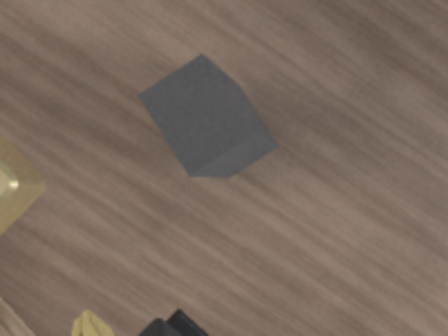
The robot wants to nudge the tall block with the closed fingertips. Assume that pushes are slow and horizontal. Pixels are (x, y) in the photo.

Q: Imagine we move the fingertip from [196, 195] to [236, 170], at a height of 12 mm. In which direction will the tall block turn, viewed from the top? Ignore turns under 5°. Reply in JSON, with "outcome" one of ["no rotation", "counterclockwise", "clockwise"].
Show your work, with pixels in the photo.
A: In the photo, it goes mostly right.
The center of mass is at [217, 124]. Projected to the push's height, it's at [231, 130].
The push's line passes below the center of mass.
Pushing right, below the center of mass, turns it counterclockwise.
Answer: {"outcome": "counterclockwise"}
